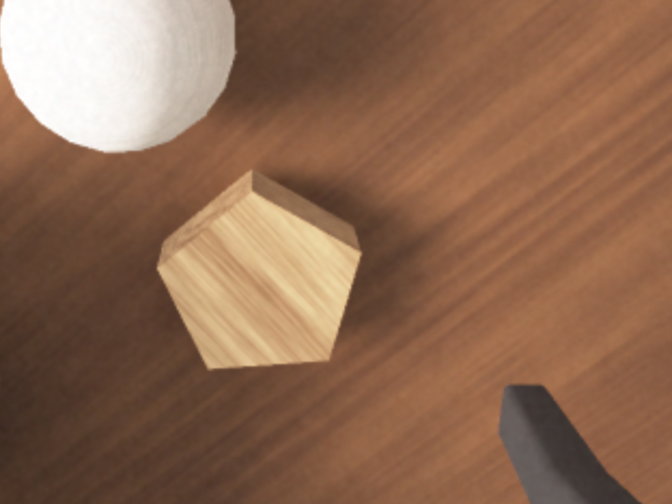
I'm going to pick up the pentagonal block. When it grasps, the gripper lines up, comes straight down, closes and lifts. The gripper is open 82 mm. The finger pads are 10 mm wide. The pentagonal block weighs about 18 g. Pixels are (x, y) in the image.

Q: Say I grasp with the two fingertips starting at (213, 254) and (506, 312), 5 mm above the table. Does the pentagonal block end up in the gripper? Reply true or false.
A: false
